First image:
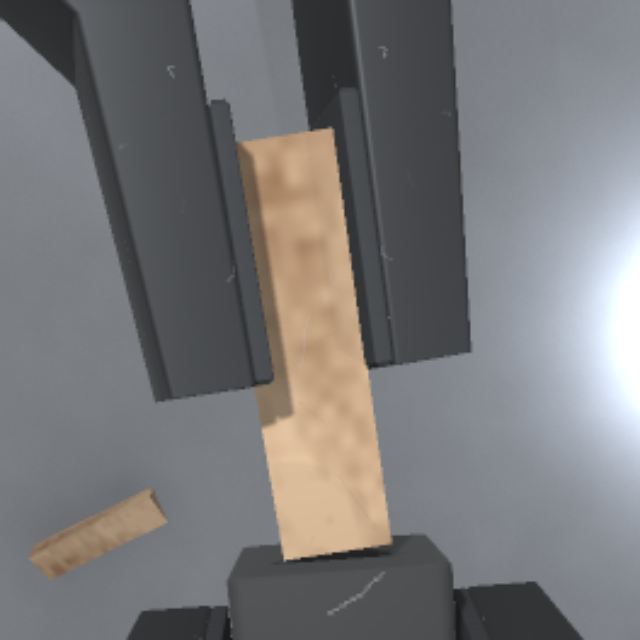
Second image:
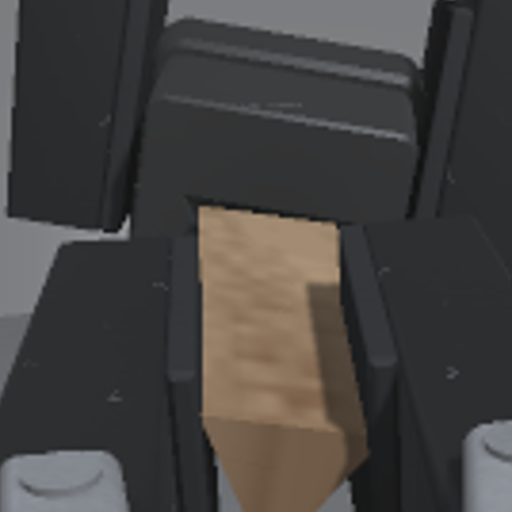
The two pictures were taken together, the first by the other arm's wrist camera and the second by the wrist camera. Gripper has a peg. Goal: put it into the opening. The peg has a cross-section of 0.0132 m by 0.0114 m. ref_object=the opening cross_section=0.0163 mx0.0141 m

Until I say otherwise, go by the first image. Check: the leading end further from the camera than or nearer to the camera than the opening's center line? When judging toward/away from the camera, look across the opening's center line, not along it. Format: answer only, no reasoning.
Nearer
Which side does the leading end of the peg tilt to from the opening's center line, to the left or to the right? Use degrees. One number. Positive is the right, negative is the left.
5
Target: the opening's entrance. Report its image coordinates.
(336, 554)
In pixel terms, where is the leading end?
(337, 547)
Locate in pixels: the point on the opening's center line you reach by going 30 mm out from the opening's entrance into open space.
(318, 298)
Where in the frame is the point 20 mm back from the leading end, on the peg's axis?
(311, 380)
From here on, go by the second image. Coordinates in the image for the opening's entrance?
(261, 257)
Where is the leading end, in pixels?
(261, 252)
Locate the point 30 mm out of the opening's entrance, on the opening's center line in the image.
(243, 390)
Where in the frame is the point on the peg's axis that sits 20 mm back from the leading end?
(269, 334)
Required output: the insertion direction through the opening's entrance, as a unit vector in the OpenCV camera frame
[0.03, -0.44, 0.90]
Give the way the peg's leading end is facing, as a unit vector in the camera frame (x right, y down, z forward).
[-0.06, -0.43, 0.90]
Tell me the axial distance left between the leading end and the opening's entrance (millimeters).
1.0
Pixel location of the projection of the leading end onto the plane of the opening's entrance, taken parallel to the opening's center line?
(262, 248)
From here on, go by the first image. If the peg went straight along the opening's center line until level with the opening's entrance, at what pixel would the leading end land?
(337, 554)
